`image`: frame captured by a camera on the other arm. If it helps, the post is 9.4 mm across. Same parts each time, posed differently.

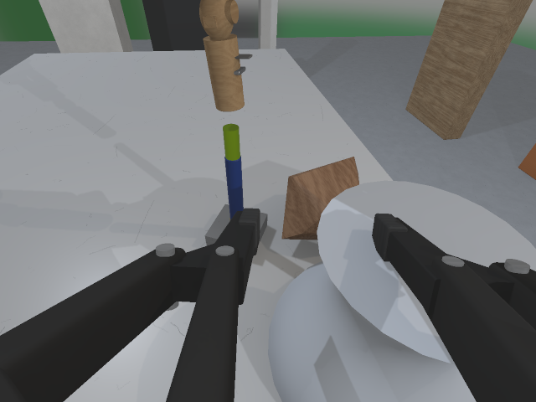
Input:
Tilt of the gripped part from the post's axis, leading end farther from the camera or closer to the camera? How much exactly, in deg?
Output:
1.4° closer
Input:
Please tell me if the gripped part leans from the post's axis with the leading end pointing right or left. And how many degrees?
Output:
4.6° right

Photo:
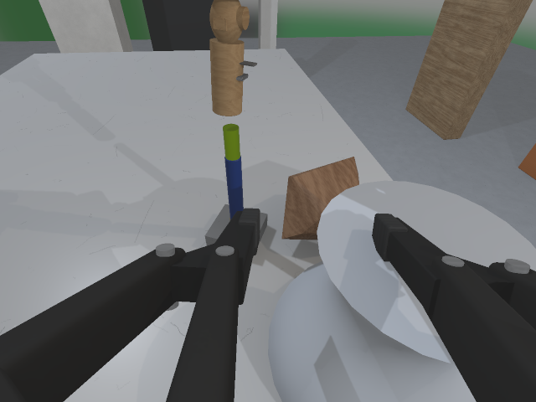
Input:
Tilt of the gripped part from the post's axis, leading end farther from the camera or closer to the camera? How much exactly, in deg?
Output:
3.4° closer
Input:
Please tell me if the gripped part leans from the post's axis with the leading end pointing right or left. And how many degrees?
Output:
4.0° left

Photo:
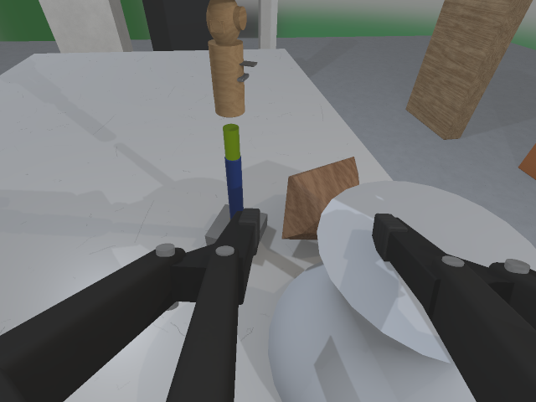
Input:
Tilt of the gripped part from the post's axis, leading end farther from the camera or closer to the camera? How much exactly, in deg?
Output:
0.1° closer
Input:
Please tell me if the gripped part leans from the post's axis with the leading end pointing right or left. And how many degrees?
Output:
0.0°
